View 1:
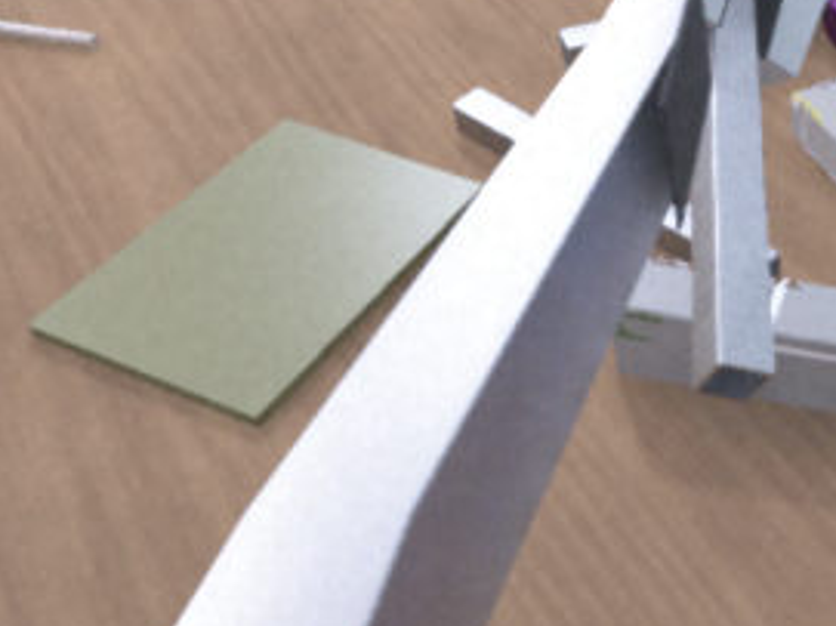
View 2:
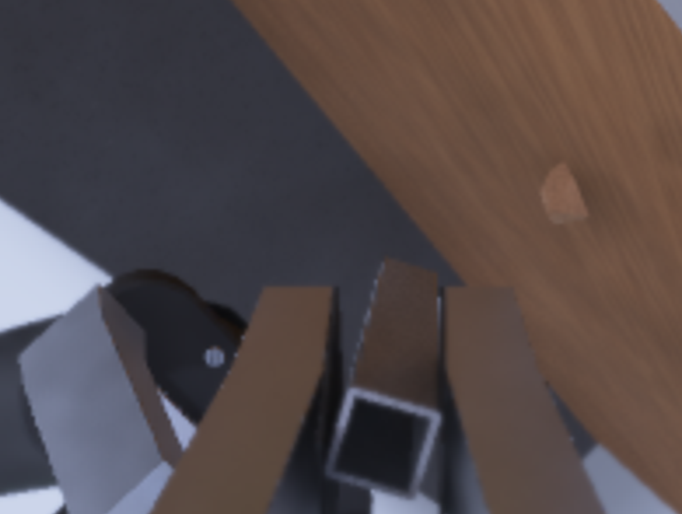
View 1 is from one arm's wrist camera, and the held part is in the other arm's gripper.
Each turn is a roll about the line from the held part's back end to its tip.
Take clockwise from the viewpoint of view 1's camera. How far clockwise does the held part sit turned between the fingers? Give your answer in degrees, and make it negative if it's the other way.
-17
